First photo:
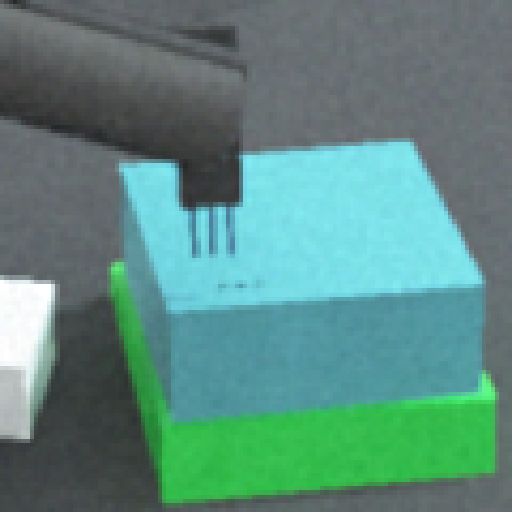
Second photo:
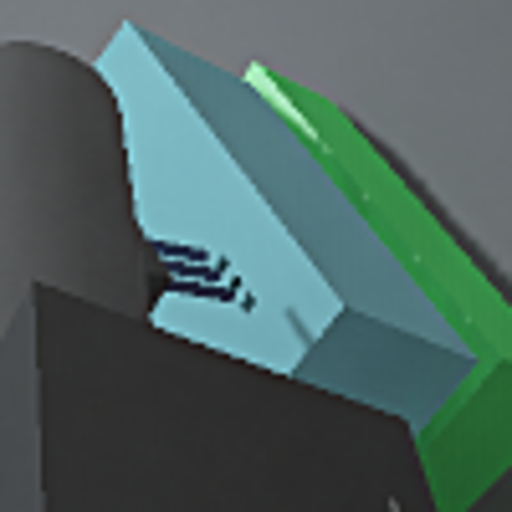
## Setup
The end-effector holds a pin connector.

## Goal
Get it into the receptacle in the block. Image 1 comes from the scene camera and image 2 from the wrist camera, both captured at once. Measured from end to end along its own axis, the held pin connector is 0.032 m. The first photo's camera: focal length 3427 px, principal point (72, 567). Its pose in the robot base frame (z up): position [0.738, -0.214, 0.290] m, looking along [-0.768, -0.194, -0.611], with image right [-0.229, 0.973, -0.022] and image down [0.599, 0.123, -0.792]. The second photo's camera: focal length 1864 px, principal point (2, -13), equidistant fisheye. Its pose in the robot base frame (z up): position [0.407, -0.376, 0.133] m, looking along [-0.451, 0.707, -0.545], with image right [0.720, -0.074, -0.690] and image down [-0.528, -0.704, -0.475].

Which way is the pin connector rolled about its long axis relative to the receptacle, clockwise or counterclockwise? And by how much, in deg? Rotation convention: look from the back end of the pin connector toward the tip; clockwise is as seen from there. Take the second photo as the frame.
0 degrees

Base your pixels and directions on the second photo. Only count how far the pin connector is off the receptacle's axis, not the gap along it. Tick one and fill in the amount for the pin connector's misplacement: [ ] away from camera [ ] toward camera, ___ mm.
Toward camera, 4 mm

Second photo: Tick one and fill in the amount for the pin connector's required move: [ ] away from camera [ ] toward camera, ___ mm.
Away from camera, 4 mm
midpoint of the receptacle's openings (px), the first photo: (240, 285)
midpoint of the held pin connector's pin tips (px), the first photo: (213, 255)
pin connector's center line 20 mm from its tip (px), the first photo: (207, 112)
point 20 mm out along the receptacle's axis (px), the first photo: (238, 152)
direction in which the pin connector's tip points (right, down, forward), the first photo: [0.06, 0.94, 0.35]
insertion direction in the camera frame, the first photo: [0.04, 0.86, 0.51]
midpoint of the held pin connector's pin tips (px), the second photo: (219, 276)
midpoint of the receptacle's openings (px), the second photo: (234, 283)
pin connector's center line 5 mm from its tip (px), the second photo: (166, 266)
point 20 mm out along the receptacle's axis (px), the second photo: (48, 207)
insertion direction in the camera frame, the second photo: [0.77, 0.38, 0.52]
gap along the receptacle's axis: 6 mm
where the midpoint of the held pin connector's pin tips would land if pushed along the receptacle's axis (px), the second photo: (269, 296)
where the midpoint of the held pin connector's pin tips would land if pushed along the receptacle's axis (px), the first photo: (213, 293)
